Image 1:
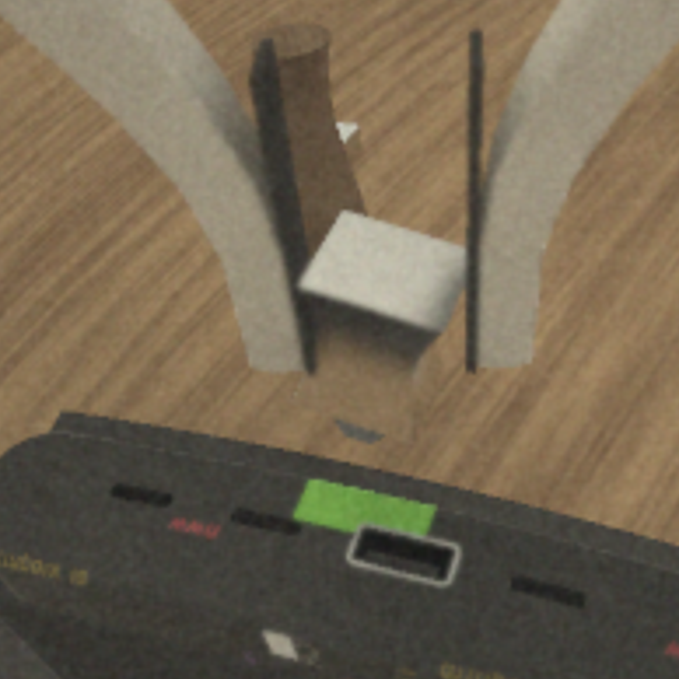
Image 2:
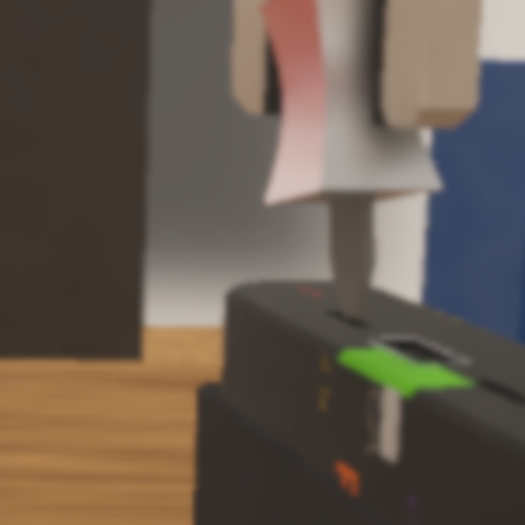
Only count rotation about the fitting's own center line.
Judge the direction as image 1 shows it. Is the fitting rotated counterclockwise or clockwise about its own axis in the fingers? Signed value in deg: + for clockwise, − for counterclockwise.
17
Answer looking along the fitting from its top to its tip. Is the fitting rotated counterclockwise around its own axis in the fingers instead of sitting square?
no
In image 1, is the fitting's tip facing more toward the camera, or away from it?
away
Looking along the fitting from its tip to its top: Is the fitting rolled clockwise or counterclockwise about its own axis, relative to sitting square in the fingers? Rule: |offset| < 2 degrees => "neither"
counterclockwise
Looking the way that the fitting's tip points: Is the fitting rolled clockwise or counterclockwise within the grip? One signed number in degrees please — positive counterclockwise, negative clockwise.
-17
